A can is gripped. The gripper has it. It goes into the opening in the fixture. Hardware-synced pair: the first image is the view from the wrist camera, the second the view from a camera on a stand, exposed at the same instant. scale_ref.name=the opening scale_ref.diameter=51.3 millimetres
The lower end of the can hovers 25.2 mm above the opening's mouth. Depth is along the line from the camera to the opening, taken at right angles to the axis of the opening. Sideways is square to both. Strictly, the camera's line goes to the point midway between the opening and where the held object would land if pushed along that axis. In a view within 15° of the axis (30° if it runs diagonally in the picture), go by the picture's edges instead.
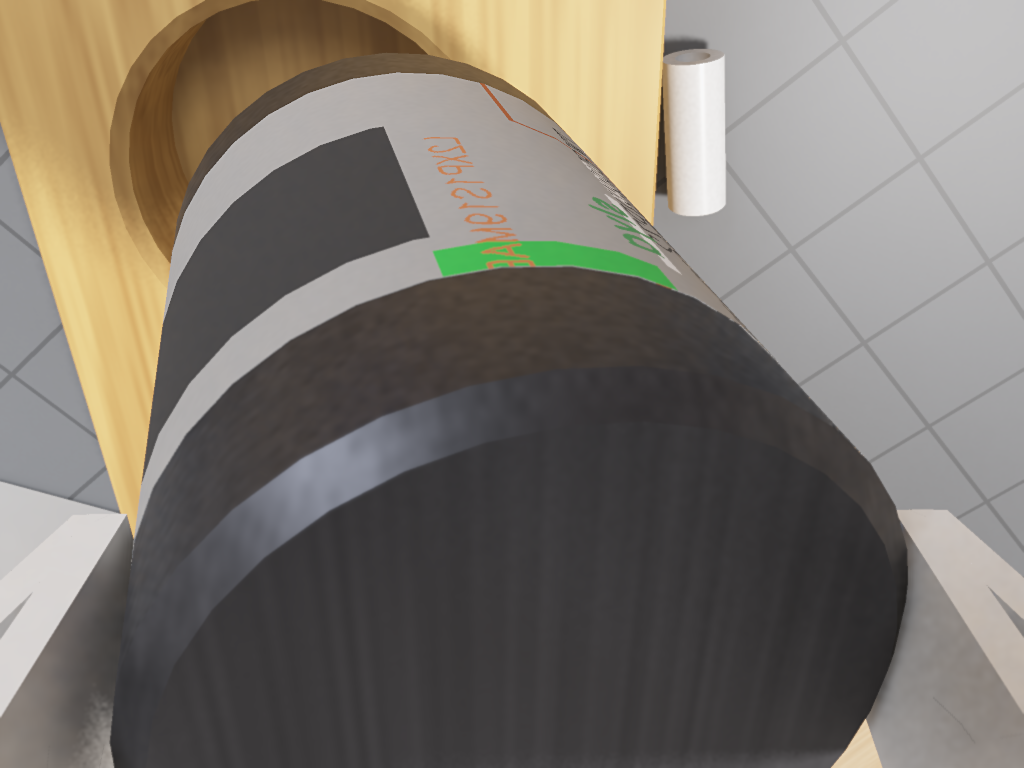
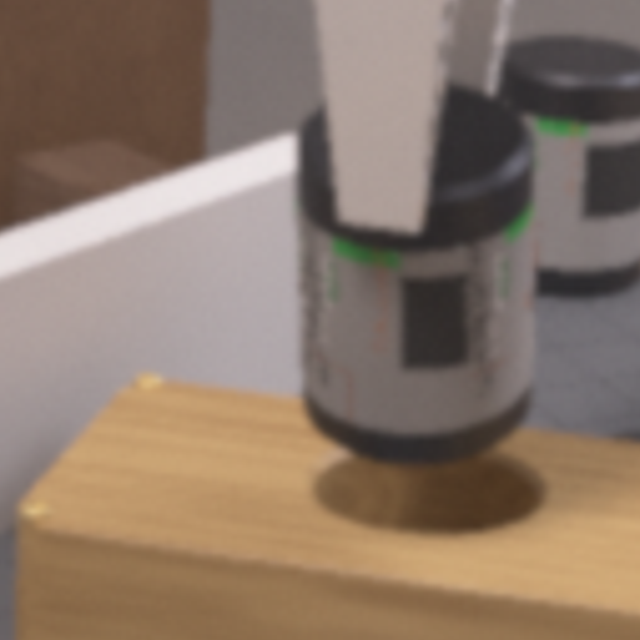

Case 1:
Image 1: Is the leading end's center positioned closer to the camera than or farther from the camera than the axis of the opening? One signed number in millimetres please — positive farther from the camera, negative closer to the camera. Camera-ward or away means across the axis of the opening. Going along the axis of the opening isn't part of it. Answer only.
-6

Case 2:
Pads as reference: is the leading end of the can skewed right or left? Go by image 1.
Left
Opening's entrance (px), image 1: (308, 191)
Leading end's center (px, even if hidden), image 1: (396, 264)
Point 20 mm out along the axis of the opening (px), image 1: (280, 249)
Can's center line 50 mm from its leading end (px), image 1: (485, 538)
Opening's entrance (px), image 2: (426, 484)
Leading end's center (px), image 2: (417, 404)
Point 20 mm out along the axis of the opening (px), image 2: (431, 402)
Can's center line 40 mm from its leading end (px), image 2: (415, 250)
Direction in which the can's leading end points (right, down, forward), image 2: [-0.02, 0.87, 0.50]
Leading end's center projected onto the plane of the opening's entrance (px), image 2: (411, 510)
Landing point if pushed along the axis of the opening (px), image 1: (413, 189)
